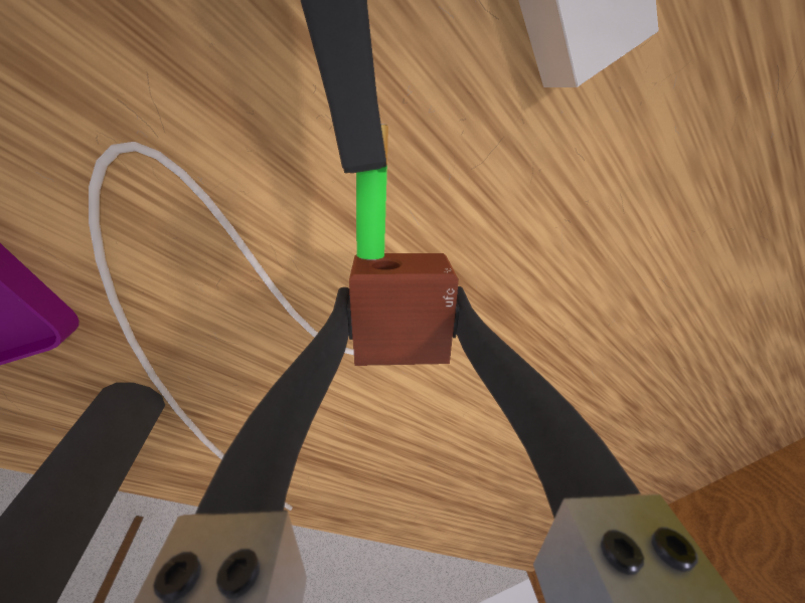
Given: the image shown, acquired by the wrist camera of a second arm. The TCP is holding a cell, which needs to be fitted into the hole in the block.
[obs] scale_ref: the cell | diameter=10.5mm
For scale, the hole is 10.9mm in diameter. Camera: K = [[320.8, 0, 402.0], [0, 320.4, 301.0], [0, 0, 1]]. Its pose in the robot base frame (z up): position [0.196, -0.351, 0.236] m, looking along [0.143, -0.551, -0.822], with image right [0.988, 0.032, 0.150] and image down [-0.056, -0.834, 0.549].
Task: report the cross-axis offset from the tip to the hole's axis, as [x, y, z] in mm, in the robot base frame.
[5.7, 0.1, 0.9]
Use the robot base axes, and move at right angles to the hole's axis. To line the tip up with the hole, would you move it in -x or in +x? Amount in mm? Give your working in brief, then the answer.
Move right ≈ 5.7 mm, along [1.00, 0.01, 0.08]
Move away from the camera ≈ -0.4 mm, along [0.08, -0.10, -0.99]
x: 5.7 × 1.0 + -0.4 × 0.08 = 5.7 mm
Answer: +x, 5.7 mm
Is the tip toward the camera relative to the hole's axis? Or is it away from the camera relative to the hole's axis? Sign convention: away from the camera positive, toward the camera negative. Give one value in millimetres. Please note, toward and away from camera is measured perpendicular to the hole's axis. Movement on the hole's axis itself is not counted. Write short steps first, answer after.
Tip at x=370, y=256, hole at x=385, y=263
Gap along the axis ≈ 2.9 mm
Pushed straight in, it lands at x=370, y=263
Its miss has a component of 0.4 px away from the camera
Scale that way ≈ 0.94 px/mm
Offset = 0.4 / 0.94 = 0.4 mm
Answer: 0.4
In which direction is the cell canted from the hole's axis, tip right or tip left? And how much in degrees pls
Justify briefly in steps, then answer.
Tip at x=370, y=256
20 mm back along its center line: x=371, y=201
If it were straight, that would be at x=368, y=201
The difference has a component of 2.3 px right
At about 2.86 px/mm, that's 2.3 / 2.86 = 0.8 mm
Its tail end leans asin(0.8 / 20) = 2° that way, so its tip points left
Answer: Left, 2 degrees
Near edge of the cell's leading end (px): x=370, y=260
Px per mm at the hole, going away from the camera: 0.9
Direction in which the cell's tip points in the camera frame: [-0.05, 0.91, 0.41]
